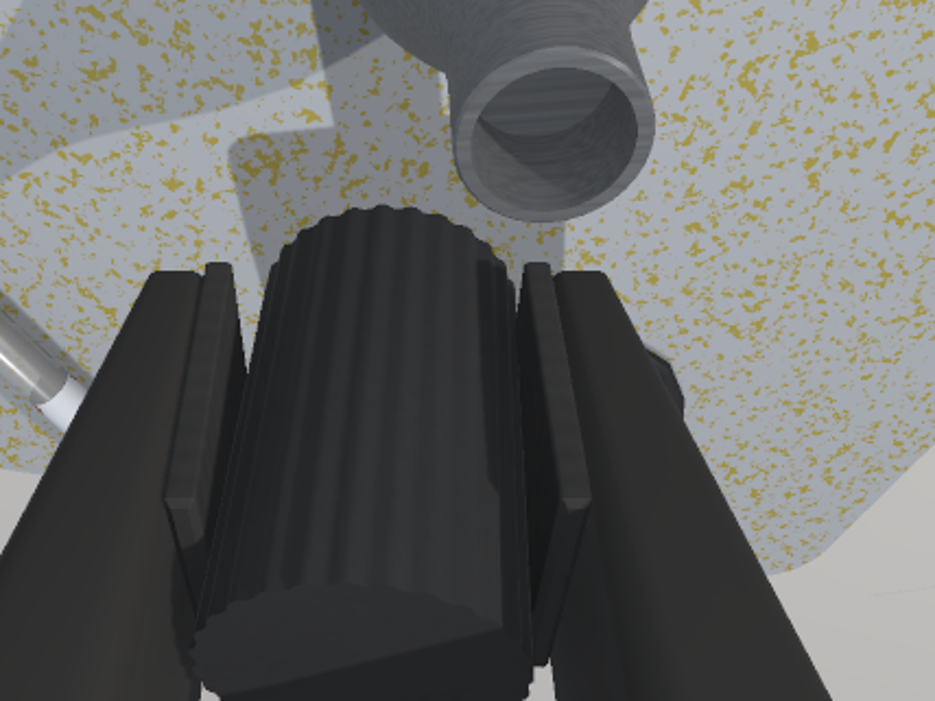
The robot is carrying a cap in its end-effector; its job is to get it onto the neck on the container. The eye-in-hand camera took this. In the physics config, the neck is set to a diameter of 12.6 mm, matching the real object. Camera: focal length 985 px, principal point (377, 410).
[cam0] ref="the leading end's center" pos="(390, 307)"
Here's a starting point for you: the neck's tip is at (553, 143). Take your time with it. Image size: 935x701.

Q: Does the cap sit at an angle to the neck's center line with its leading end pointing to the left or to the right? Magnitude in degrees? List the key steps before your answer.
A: Leading end at (390, 307)
20 mm back along its center line: (371, 543)
If it were straight, that would be at (388, 543)
The difference has a component of 17.0 px to the left
At about 17.38 px/mm, that's 17.0 / 17.38 = 1.0 mm
Its back end leans asin(1.0 / 20) = 3° that way, so its leading end points to the right
Answer: 3 degrees right
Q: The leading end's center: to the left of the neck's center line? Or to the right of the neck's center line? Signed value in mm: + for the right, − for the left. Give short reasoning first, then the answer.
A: Leading end at (390, 307), neck at (553, 143)
Gap along the axis ≈ 1.8 mm
Pushed straight on, it lands at (390, 291)
Its miss has a component of 172.8 px to the left
Scale that way ≈ 14.95 px/mm
Offset = 172.8 / 14.95 = 11.6 mm
Answer: -11.6
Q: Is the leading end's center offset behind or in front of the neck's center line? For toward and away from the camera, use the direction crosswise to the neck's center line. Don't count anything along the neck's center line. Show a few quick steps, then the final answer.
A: Leading end at (390, 307), neck at (553, 143)
Gap along the axis ≈ 1.8 mm
Pushed straight on, it lands at (390, 291)
Its miss has a component of 130.7 px away from the viewer
Scale that way ≈ 11.99 px/mm
Offset = 130.7 / 11.99 = 10.9 mm
Answer: behind
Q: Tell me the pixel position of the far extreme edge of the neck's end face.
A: (552, 224)
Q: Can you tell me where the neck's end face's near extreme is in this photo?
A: (553, 49)
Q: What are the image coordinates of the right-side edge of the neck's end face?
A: (656, 133)
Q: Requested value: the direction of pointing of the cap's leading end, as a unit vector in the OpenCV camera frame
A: [0.06, -0.74, 0.67]
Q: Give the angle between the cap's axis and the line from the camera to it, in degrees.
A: 42
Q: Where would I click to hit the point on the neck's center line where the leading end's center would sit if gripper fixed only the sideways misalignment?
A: (556, 160)
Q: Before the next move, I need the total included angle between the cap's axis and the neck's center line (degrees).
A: 3
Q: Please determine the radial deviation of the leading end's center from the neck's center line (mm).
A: 15.9
